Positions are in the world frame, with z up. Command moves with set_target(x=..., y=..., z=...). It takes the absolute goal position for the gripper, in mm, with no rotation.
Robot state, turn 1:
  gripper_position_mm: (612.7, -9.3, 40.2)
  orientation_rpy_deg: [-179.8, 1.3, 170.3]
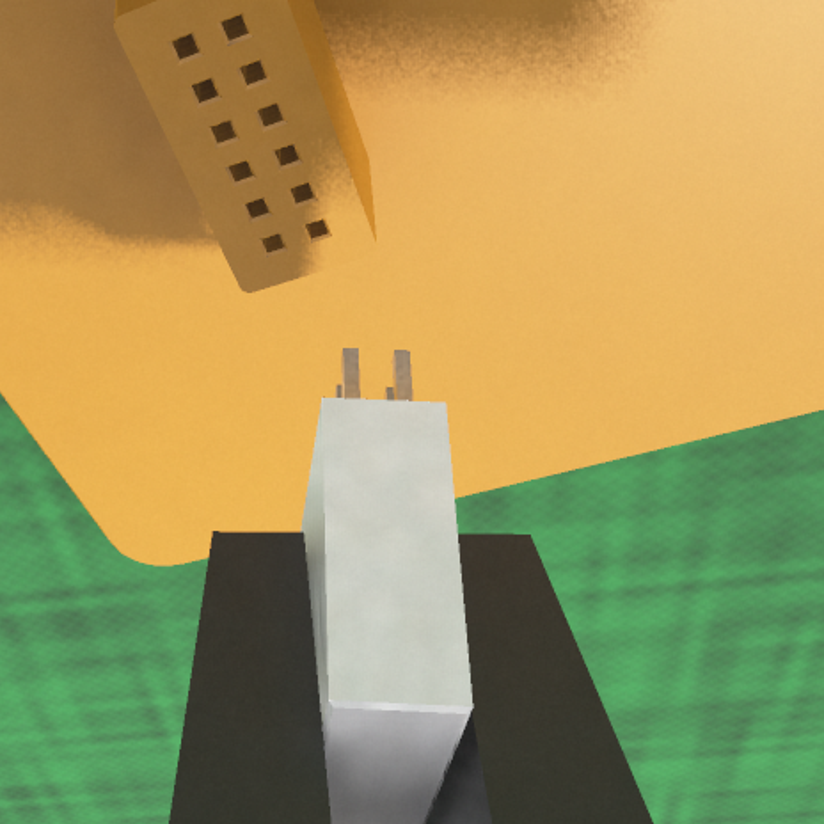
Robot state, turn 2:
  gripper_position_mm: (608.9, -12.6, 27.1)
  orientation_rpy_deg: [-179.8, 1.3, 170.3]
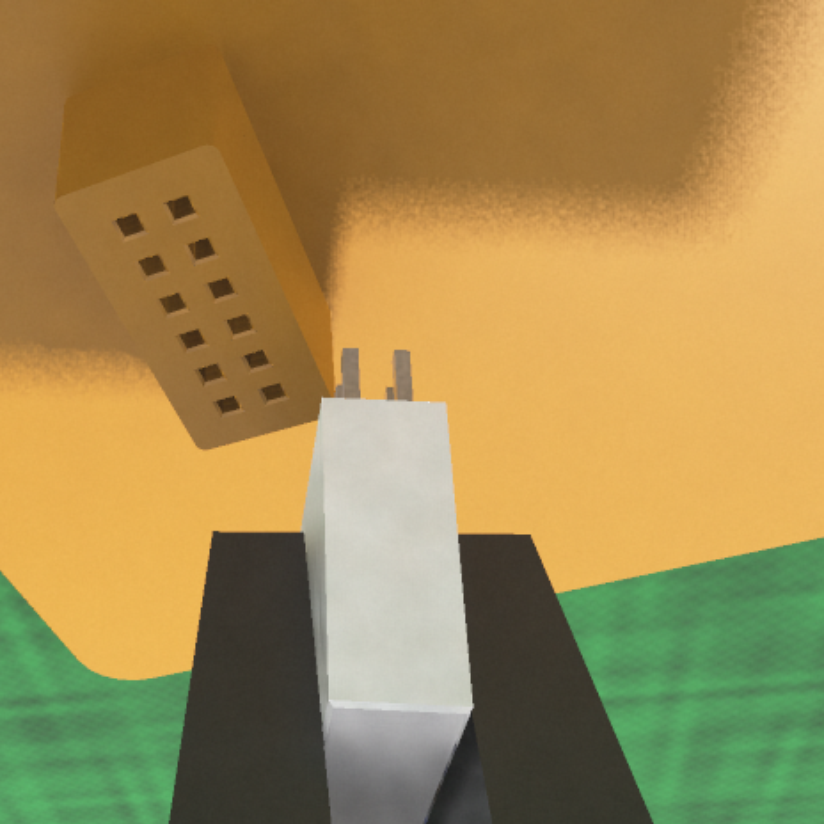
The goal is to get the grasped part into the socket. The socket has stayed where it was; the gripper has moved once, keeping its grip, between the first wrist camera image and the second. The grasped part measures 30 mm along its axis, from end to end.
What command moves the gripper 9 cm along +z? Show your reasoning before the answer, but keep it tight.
Now at (608.9, -12.6, 27.1)
Move by (0.0, 0.0, 90.0)
x: 608.9 + 0.0 = 608.9
y: -12.6 + 0.0 = -12.6
z: 27.1 + 90.0 = 117.1
So: set_target(x=608.9, y=-12.6, z=117.1)

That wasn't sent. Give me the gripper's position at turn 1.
(612.7, -9.3, 40.2)

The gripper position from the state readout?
(608.9, -12.6, 27.1)
